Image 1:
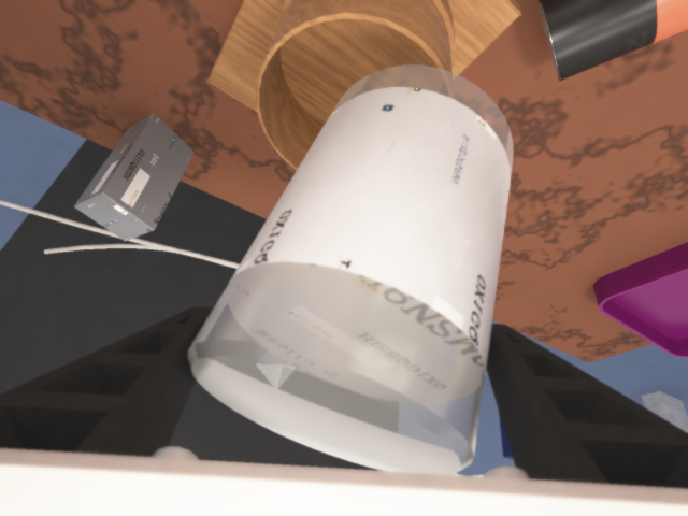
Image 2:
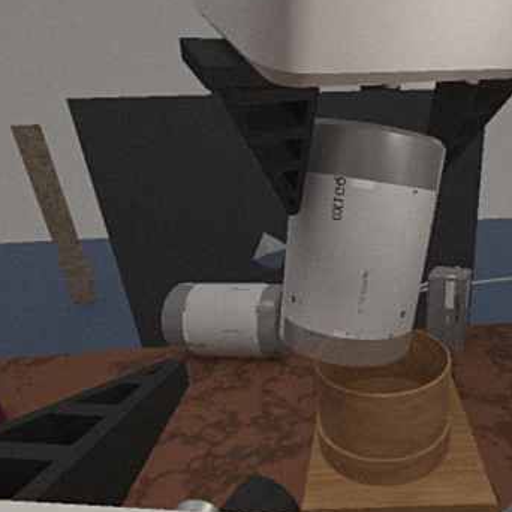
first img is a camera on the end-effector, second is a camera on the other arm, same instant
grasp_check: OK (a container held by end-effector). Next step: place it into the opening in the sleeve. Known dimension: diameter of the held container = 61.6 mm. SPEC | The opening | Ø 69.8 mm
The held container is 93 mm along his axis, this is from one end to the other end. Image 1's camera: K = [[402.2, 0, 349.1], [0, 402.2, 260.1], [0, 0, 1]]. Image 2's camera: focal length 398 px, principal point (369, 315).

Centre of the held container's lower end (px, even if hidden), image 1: (416, 152)
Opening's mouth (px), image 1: (353, 120)
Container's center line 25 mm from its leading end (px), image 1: (398, 202)
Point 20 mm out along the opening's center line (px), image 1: (346, 155)
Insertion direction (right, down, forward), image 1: [0.11, -0.81, 0.58]
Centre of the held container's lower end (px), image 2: (344, 341)
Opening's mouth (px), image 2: (382, 355)
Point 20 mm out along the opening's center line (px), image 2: (381, 321)
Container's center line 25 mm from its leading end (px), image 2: (351, 291)
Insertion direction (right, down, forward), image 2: [0.03, 0.91, 0.42]
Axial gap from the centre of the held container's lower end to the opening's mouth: 16.9 mm
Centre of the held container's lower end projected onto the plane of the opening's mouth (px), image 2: (346, 370)
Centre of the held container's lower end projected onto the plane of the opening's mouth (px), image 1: (417, 122)
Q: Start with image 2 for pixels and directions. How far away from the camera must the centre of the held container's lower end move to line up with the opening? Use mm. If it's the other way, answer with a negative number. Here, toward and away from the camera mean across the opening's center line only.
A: 14.0
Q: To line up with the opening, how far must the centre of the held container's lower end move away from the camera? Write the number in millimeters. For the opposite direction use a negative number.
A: 14.0
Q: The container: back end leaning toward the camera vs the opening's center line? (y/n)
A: No
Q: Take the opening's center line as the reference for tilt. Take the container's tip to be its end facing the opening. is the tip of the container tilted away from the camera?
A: no
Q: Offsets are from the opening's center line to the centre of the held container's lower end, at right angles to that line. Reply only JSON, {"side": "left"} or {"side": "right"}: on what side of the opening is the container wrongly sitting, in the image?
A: {"side": "left"}
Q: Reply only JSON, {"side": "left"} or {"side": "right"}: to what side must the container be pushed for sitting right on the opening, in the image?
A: {"side": "right"}
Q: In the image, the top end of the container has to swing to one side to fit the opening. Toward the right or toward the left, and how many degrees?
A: Toward the left, 10°
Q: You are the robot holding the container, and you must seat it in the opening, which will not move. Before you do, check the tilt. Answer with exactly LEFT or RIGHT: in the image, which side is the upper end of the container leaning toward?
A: RIGHT
